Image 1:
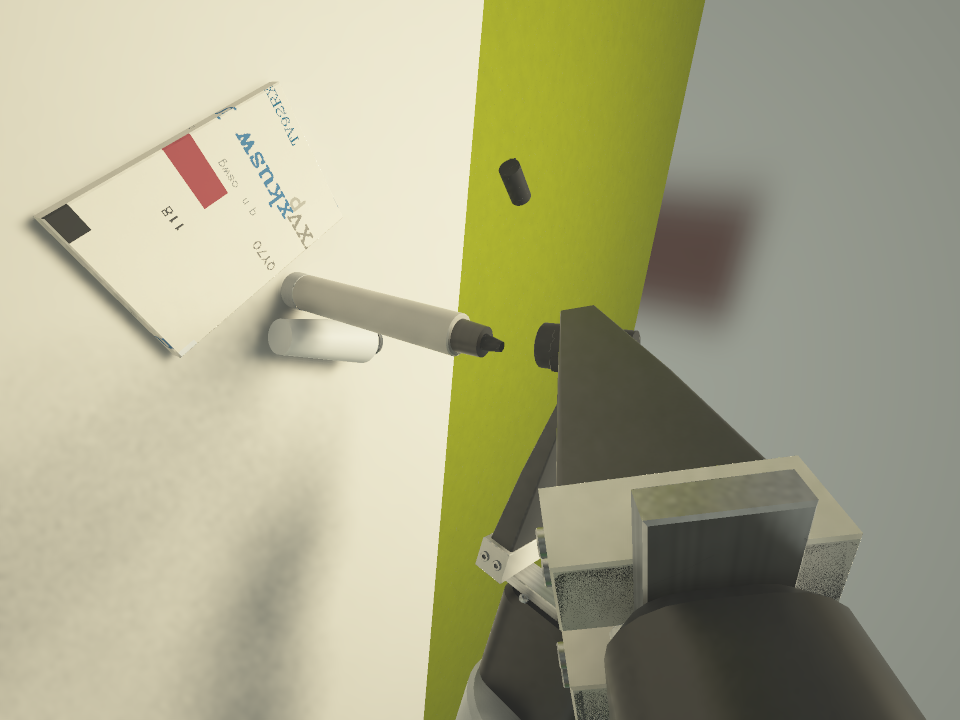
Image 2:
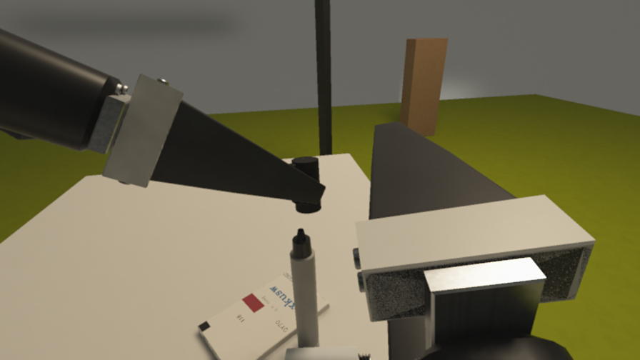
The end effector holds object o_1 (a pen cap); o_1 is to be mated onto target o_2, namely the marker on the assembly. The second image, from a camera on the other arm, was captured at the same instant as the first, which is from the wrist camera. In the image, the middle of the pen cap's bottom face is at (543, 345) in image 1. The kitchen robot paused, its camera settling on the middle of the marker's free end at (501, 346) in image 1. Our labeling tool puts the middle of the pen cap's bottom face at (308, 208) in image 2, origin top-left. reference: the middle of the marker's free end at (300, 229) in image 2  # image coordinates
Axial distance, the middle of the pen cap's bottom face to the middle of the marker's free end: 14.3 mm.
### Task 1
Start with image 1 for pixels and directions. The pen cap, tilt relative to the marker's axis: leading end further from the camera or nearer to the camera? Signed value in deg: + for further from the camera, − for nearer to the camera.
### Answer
3
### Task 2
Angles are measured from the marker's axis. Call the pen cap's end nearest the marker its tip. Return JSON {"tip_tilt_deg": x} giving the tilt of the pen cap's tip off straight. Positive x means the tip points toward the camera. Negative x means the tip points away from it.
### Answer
{"tip_tilt_deg": -3}
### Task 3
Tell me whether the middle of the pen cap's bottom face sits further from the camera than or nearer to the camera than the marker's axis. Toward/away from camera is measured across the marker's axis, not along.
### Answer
Further
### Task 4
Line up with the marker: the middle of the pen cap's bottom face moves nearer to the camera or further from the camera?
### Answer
Nearer
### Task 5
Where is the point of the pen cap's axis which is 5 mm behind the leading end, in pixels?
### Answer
(555, 346)
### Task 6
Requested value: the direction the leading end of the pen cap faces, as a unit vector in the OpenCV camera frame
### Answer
[-0.85, -0.12, 0.51]
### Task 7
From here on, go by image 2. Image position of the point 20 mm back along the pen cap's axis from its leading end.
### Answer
(306, 180)
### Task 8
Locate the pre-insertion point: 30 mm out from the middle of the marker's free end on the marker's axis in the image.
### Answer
(297, 191)
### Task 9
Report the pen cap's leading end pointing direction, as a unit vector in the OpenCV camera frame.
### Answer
[0.05, 0.95, 0.32]
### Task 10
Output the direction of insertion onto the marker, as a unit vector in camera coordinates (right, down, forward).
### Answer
[0.02, 0.90, 0.45]
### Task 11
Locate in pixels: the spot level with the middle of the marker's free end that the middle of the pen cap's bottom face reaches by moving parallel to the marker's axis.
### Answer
(309, 226)
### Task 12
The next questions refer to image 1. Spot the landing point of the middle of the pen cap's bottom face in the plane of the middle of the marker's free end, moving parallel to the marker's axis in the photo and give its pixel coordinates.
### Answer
(510, 336)
